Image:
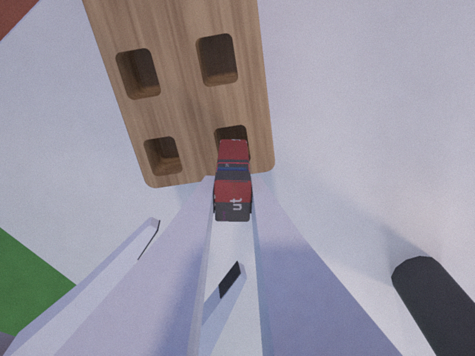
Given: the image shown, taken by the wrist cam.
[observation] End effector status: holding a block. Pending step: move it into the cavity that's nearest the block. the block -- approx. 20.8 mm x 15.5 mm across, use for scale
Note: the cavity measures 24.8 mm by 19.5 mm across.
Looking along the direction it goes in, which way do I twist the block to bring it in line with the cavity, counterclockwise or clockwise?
Twist it 10° counterclockwise.

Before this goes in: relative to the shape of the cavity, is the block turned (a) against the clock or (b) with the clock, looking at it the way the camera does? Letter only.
b

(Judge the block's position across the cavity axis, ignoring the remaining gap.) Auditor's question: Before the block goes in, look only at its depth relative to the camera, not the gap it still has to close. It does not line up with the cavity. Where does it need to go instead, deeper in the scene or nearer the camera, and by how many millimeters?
Nearer the camera, 4 mm

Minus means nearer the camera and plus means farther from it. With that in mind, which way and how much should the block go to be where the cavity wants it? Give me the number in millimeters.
-4 mm
